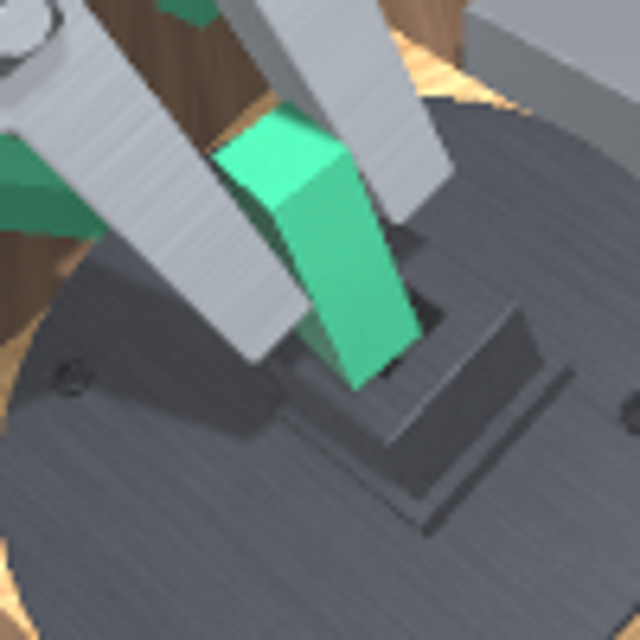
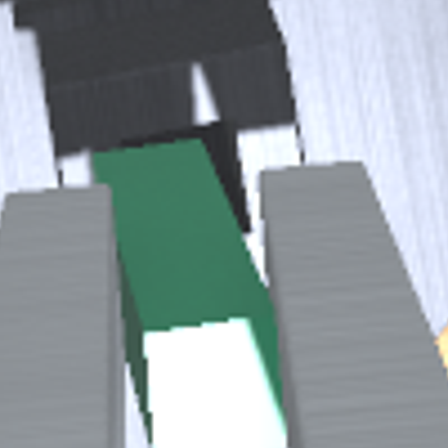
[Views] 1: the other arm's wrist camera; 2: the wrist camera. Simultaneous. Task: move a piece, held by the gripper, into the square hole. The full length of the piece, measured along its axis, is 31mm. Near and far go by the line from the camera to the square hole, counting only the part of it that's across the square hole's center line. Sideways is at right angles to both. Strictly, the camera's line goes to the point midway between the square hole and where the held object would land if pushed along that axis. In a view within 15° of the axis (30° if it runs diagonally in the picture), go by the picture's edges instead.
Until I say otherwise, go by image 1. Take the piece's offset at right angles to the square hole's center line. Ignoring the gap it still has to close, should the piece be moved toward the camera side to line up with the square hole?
No
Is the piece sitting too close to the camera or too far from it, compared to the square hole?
Too close
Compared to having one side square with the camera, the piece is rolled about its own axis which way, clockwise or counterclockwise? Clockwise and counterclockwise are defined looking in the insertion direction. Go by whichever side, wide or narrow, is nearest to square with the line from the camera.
counterclockwise
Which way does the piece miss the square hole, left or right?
left
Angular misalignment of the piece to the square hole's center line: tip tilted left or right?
left
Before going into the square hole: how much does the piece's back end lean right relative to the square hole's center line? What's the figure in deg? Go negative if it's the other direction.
4
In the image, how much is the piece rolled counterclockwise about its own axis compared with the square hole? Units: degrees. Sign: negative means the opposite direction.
-5
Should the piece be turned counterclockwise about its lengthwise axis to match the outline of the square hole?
yes
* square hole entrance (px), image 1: [384, 322]
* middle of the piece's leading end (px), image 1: [361, 336]
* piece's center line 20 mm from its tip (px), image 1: [311, 225]
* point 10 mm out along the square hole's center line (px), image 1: [357, 273]
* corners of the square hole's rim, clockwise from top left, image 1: [384, 268], [446, 313], [385, 379], [323, 332]
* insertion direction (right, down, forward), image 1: [0.22, 0.55, 0.81]
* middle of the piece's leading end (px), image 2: [150, 201]
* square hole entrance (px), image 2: [185, 187]
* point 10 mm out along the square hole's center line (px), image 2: [197, 240]
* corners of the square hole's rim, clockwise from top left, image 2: [119, 142], [232, 119], [251, 231], [138, 255]
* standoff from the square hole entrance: 1 mm
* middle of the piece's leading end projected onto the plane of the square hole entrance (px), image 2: [149, 194]
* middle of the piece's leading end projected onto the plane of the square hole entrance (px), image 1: [364, 343]
